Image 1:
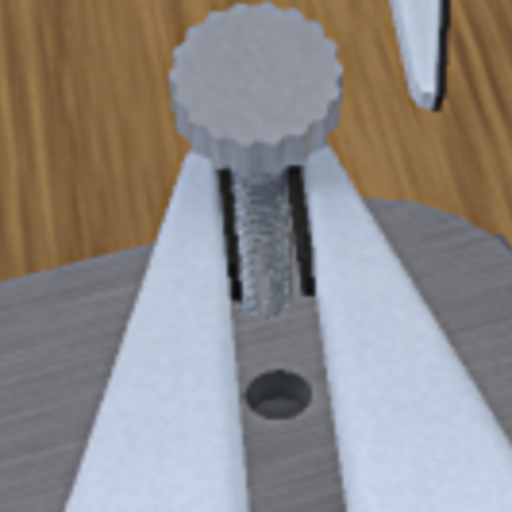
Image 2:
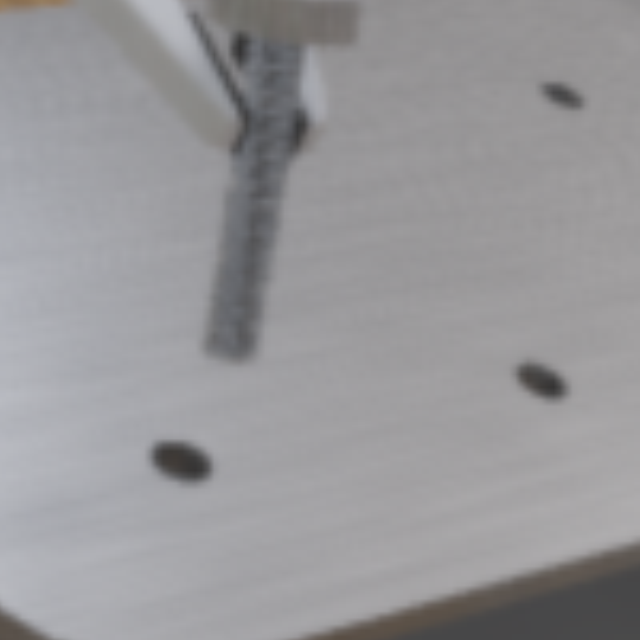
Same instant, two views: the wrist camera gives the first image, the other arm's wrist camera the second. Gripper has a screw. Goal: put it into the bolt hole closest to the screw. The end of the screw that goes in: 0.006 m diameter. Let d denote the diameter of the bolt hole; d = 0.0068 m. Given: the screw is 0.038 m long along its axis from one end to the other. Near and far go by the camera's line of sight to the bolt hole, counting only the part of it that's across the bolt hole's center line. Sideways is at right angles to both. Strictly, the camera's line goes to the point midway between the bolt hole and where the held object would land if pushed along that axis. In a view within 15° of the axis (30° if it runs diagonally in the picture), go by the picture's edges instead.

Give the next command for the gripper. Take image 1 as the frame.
Tilt the screw's rear end 17° away from the camera, pivoting on its leading end. Move the screw 0.001 m right. Then slide it straight in.

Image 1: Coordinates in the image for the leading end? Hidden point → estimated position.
[261, 294]

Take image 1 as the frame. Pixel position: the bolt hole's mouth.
[278, 394]

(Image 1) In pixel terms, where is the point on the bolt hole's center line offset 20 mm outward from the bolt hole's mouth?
[273, 248]

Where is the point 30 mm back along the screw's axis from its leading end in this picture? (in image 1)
[257, 125]

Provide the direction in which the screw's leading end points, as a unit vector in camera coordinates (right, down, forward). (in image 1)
[0.02, 0.59, 0.81]

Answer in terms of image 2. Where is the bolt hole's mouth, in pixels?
[181, 461]

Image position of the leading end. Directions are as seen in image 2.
[229, 353]

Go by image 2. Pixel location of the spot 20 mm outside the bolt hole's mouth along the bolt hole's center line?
[233, 307]

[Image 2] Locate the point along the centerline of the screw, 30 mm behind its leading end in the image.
[276, 61]

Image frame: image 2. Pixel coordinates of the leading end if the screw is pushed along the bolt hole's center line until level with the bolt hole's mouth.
[192, 460]

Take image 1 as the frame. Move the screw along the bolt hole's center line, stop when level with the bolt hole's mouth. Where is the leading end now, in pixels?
[265, 396]

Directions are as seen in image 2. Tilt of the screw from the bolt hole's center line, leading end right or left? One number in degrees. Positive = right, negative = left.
9

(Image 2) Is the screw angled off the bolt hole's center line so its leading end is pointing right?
yes
